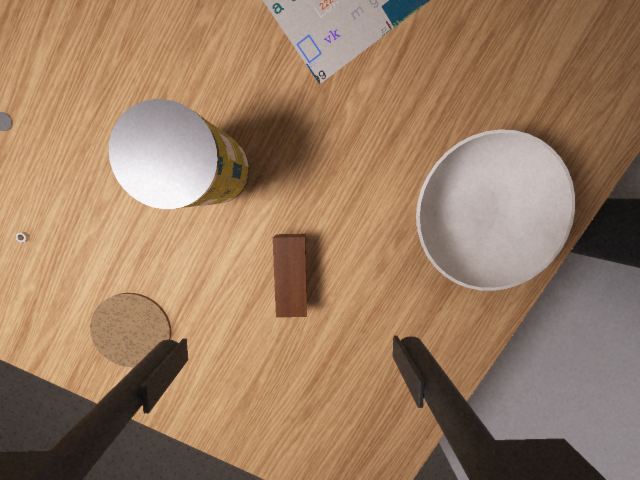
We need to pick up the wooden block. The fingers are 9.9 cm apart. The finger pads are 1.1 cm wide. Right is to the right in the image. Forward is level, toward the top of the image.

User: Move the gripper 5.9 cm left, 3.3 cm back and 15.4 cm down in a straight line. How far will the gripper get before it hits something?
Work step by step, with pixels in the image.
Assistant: Path of the gripper's tip: (291, 347) to (242, 301)
Height above the table: 19.1 cm to 3.8 cm
Nothing is in the way.
Answer: All the way
